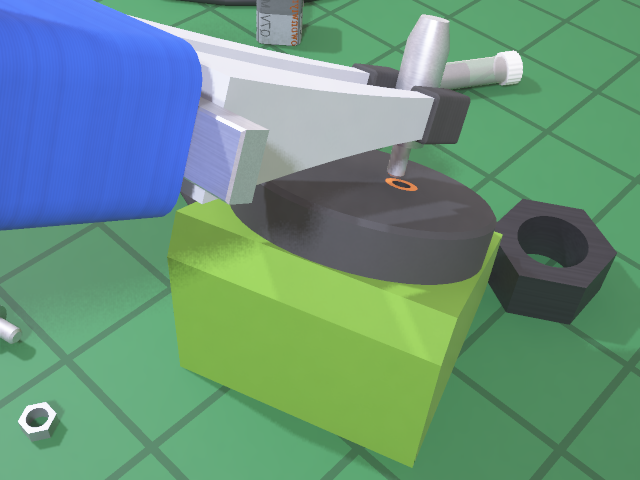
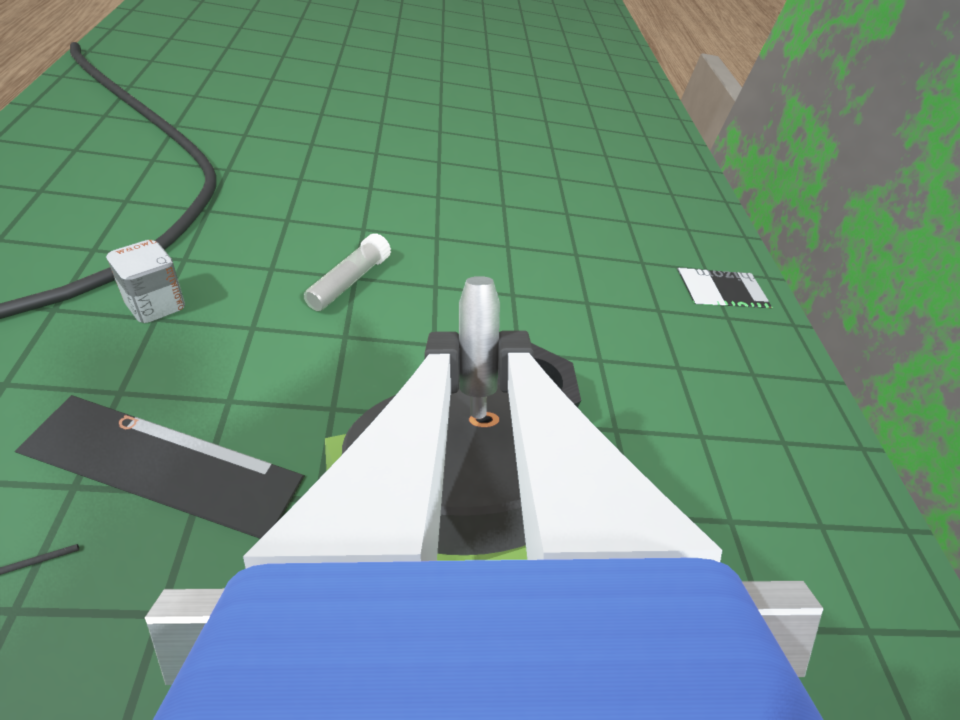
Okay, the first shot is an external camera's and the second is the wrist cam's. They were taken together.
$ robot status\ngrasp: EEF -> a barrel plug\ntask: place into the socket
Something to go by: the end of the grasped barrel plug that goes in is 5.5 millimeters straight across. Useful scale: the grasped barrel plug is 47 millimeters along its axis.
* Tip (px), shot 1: [394, 175]
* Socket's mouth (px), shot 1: [401, 184]
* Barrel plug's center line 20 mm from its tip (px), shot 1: [411, 112]
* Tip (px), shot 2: [478, 415]
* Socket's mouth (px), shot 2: [484, 419]
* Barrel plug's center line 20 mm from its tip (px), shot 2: [478, 362]
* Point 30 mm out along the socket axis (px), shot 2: [483, 336]
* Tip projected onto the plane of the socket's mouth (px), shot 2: [478, 422]
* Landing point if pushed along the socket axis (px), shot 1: [392, 182]
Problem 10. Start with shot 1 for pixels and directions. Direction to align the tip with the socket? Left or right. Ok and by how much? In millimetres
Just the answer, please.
3 mm right
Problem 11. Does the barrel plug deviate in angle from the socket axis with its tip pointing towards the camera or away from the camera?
Away
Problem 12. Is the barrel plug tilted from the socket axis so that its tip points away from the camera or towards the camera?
Away
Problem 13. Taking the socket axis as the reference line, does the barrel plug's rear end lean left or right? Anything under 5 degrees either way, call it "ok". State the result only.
ok
